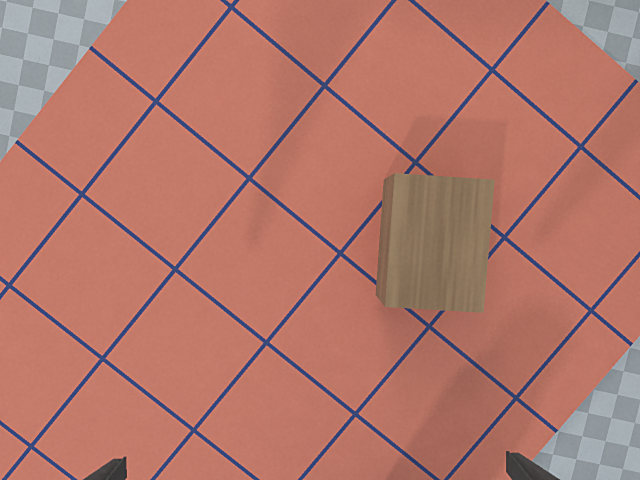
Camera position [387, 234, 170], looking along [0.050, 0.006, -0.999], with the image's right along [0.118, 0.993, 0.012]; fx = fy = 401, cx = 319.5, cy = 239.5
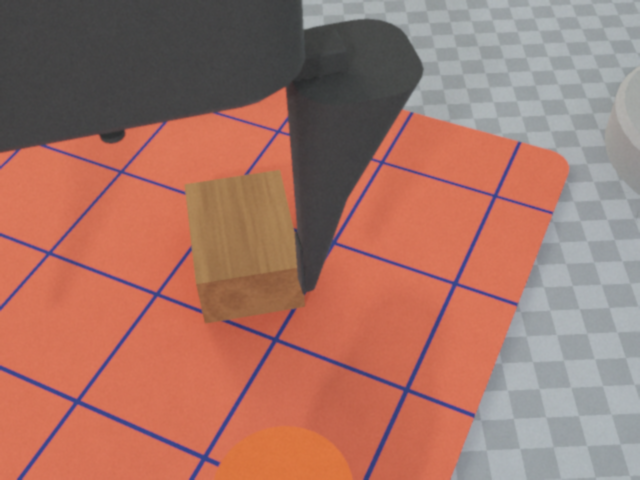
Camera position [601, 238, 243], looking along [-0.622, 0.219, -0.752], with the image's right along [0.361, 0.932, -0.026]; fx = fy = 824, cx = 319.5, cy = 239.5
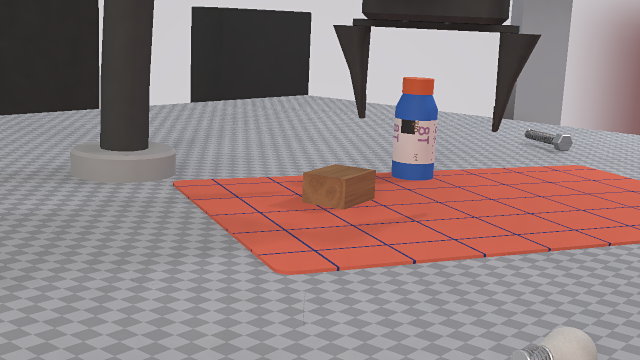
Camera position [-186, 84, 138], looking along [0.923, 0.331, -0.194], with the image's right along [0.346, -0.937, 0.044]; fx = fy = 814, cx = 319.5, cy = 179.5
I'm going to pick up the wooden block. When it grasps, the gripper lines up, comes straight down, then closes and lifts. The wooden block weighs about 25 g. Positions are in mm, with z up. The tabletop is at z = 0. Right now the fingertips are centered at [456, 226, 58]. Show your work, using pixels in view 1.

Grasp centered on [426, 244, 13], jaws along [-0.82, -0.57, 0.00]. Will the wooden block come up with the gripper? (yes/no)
Open fingertips: [260, 214] and [443, 417]
Their height above the table: 13 mm
Way in: clear.
Between the pads: nothing. They close 9 mm to the side of it.
Answer: no
